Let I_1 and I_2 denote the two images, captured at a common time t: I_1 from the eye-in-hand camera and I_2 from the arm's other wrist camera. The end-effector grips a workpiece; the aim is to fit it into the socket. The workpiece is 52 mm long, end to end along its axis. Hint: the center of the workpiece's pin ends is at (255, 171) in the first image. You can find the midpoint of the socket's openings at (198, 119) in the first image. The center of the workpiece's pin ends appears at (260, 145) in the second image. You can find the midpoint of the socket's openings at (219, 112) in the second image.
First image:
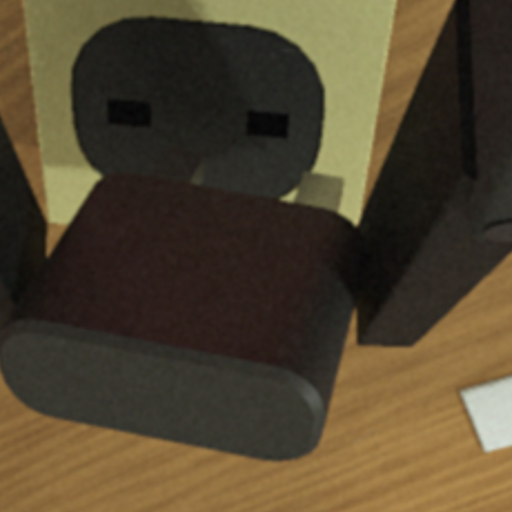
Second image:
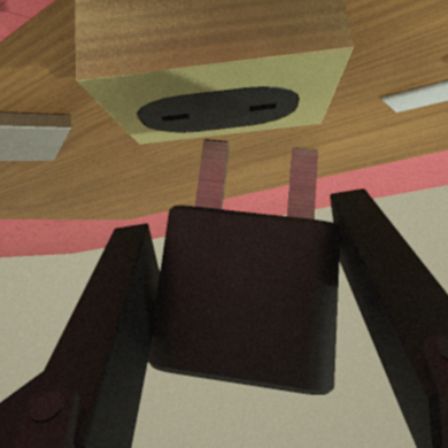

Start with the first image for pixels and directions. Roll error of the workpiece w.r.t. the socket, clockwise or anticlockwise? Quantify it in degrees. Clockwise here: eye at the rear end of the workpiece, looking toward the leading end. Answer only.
anticlockwise, 1 deg
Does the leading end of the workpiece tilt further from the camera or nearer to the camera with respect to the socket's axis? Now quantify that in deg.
0 deg
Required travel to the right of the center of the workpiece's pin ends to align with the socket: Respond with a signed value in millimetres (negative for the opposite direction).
-9.4
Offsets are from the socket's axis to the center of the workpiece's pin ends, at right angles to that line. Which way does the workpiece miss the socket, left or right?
right
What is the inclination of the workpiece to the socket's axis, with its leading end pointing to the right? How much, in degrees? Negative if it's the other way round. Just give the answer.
+12
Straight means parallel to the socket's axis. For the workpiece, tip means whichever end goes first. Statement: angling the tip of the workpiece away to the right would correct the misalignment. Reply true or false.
false
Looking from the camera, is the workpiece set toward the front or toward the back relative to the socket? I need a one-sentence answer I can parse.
It is set toward the back.
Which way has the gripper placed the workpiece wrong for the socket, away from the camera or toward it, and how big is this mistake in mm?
Away from the camera, 2.9 mm.
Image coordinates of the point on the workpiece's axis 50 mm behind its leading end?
(160, 388)
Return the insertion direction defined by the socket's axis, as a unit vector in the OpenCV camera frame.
[-0.02, -0.74, 0.68]
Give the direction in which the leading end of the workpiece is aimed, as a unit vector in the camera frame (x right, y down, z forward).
[0.19, -0.71, 0.68]
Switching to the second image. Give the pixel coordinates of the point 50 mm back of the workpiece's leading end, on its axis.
(239, 366)
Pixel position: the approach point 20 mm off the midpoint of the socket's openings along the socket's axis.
(227, 192)
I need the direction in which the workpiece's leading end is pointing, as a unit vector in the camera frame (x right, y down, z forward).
[0.12, -0.95, 0.30]
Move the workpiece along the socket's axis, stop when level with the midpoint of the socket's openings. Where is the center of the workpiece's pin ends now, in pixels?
(256, 111)
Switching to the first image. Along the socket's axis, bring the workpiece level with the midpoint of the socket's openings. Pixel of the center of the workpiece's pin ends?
(256, 140)
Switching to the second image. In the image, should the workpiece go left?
Yes
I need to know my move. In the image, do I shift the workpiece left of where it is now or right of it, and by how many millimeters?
Left of it, 9.4 mm
